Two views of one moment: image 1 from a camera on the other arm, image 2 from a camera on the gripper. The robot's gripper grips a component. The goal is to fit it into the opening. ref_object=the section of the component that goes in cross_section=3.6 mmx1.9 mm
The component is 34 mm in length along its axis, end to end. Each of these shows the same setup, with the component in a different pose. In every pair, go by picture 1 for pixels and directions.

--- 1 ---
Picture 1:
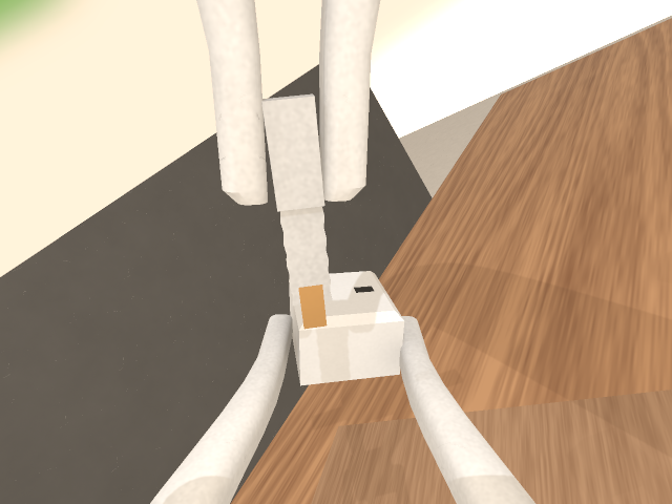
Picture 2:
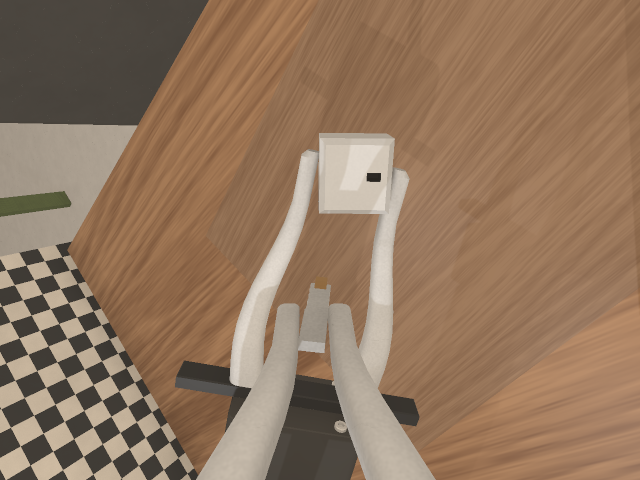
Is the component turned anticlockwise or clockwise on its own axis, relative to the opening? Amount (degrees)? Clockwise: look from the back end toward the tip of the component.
clockwise, 3.5 deg

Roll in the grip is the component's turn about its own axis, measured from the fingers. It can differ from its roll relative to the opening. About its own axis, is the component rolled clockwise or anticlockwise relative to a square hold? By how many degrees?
clockwise, 3.4 deg

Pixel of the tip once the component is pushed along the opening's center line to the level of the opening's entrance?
(315, 378)

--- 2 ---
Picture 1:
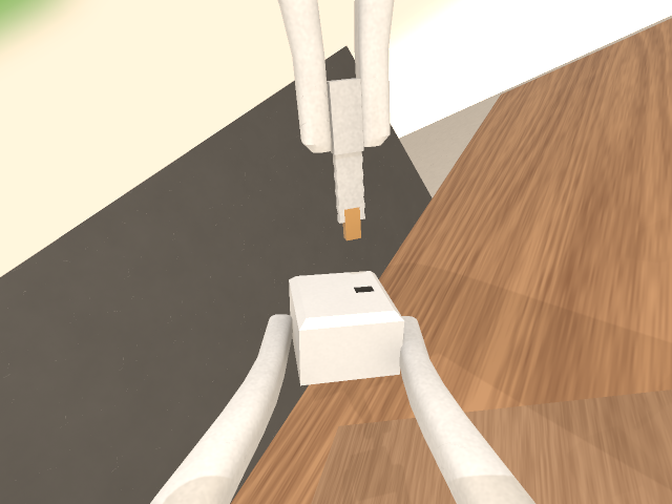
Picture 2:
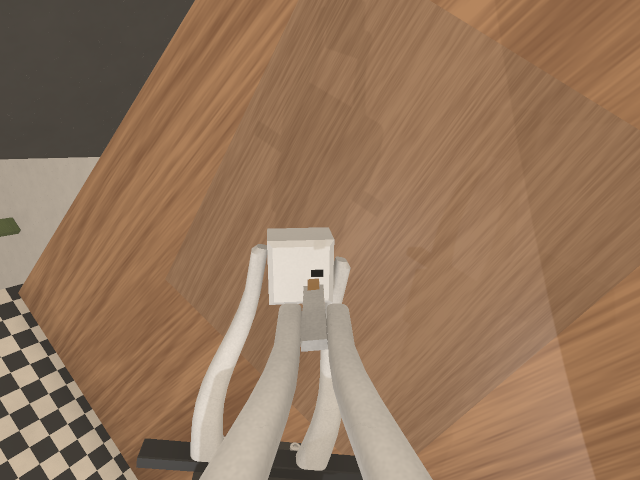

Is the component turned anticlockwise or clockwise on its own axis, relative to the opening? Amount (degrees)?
anticlockwise, 6.1 deg

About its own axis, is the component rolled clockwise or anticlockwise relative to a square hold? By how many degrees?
anticlockwise, 6.1 deg

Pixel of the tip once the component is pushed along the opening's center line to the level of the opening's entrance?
(351, 285)

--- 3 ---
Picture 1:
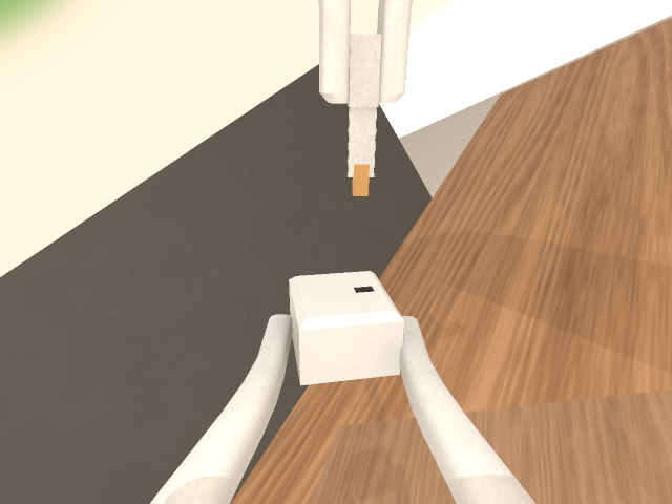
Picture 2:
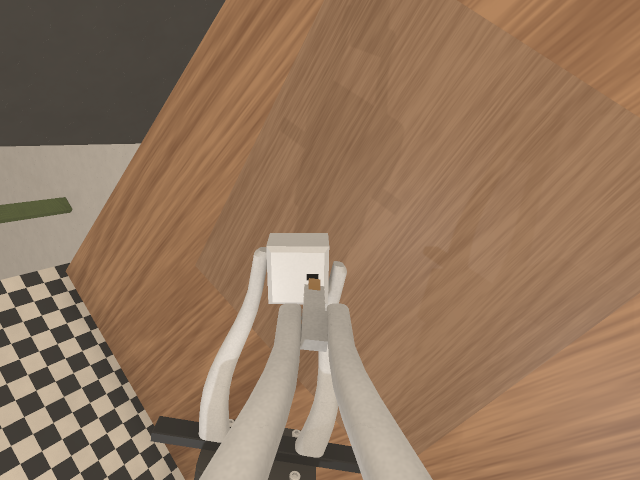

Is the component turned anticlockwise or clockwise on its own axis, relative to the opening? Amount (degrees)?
clockwise, 6.5 deg

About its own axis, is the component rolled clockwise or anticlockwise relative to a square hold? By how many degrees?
clockwise, 6.5 deg

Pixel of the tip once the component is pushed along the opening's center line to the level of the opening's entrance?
(357, 273)
